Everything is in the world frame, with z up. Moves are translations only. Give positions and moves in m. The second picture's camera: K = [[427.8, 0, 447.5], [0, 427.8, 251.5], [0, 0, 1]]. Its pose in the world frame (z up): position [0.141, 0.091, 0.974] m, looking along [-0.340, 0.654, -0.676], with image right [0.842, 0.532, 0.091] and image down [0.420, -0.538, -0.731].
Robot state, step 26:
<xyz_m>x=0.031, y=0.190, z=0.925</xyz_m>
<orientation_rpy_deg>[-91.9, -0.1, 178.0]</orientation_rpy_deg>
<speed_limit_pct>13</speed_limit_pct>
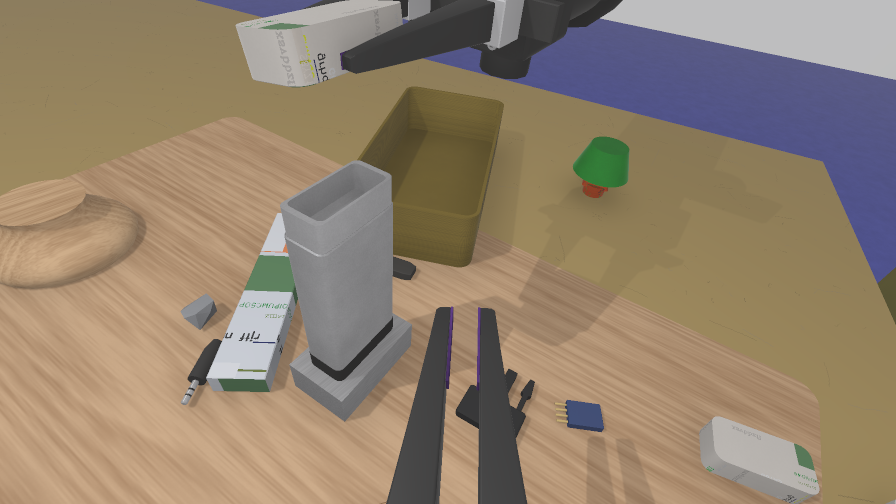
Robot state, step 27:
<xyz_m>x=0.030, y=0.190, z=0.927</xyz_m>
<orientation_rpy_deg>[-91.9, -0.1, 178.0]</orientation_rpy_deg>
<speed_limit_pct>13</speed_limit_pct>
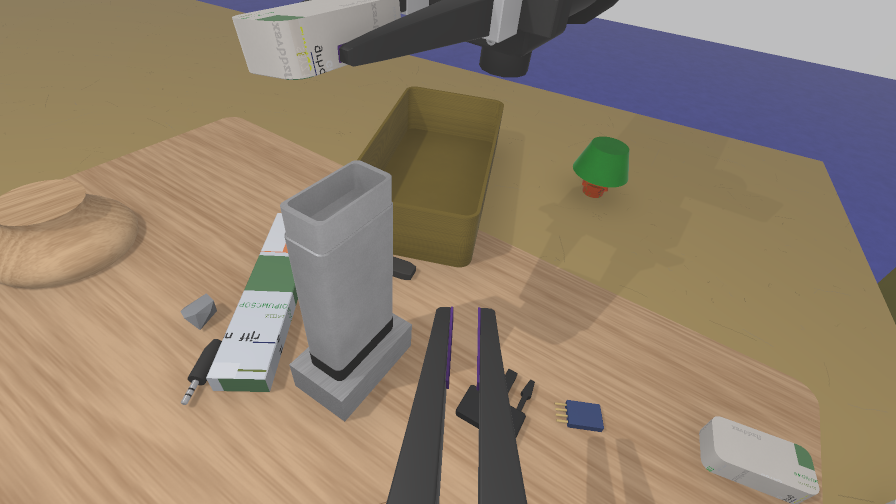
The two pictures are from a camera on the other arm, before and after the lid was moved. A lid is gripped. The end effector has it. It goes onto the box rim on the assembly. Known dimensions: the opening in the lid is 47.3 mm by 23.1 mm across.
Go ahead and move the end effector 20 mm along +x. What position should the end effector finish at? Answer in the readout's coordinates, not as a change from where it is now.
x=0.050, y=0.190, z=0.927
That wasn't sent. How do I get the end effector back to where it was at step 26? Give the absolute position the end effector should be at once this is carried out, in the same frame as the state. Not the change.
x=0.031, y=0.190, z=0.925
